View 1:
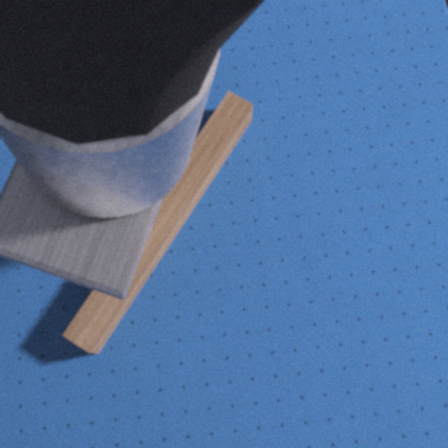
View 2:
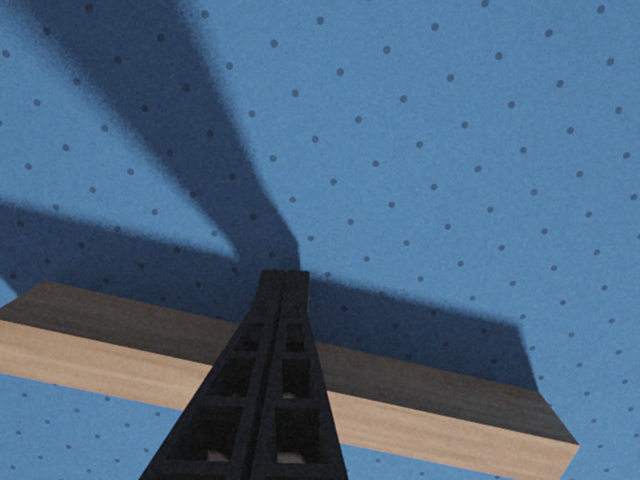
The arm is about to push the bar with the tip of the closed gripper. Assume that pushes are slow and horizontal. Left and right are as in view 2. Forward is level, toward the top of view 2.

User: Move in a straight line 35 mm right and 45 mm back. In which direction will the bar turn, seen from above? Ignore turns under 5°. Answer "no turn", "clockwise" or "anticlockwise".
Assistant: clockwise

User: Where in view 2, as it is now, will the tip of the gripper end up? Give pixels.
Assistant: (388, 403)
